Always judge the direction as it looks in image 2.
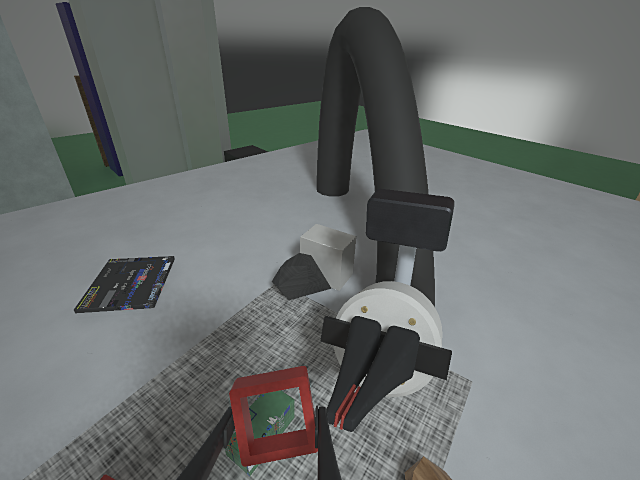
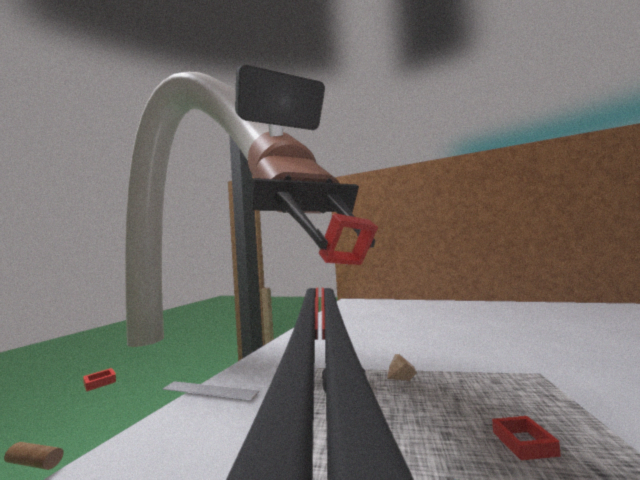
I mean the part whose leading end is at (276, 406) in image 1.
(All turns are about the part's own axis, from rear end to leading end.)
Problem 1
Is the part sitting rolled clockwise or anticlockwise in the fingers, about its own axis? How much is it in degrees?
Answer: 9.5 deg clockwise
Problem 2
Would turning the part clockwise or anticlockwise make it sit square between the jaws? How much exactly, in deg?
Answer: 9.5 deg anticlockwise
